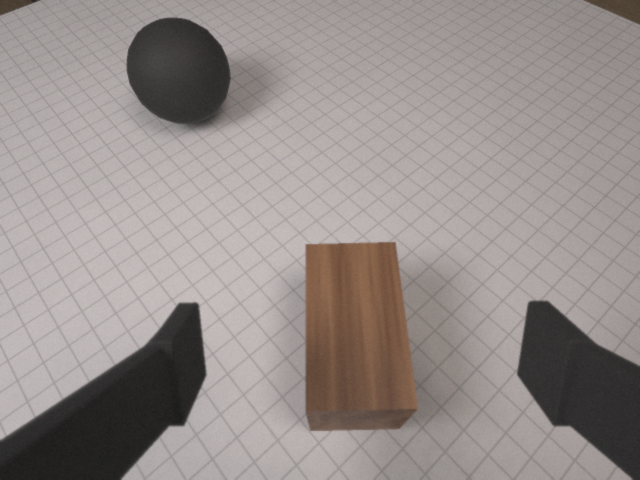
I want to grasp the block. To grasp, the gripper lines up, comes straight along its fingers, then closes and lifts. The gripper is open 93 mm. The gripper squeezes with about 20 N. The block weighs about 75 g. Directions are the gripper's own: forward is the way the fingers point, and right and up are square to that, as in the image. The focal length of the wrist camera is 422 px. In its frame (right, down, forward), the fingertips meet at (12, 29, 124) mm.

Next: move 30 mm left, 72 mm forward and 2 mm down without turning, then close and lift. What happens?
A finger hits the block on the way in.
